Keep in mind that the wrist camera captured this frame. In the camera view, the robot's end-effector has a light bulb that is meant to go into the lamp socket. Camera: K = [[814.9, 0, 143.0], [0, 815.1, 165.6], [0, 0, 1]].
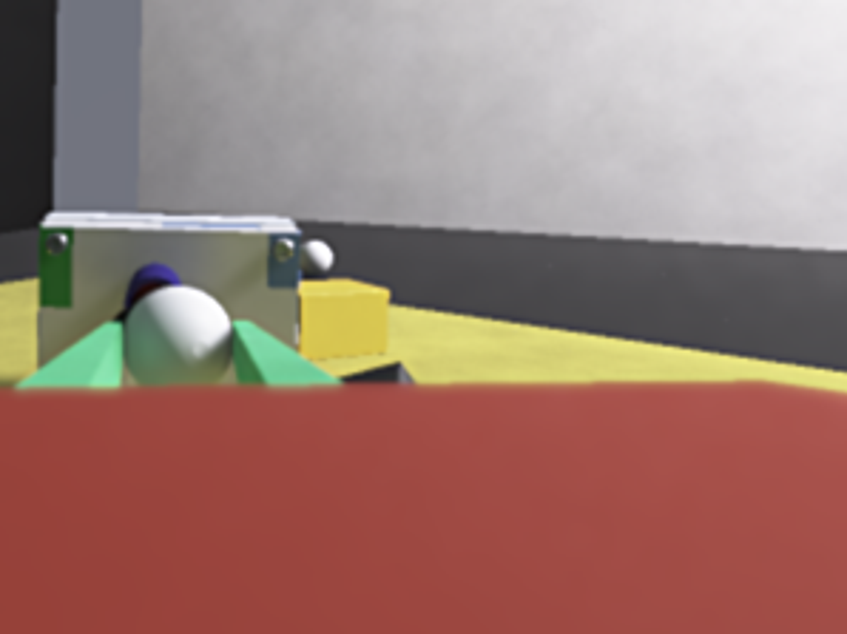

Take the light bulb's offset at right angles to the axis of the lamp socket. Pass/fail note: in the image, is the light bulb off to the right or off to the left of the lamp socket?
Off to the left
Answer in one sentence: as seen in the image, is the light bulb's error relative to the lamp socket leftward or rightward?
Its error is leftward.
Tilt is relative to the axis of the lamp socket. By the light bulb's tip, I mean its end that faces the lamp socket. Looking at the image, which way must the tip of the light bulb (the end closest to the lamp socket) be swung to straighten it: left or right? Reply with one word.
right
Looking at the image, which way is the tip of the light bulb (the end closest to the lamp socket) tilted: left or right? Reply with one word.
left
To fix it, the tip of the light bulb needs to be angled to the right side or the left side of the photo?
It needs to be angled to the right side.
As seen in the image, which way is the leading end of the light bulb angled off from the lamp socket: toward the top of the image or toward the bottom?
bottom
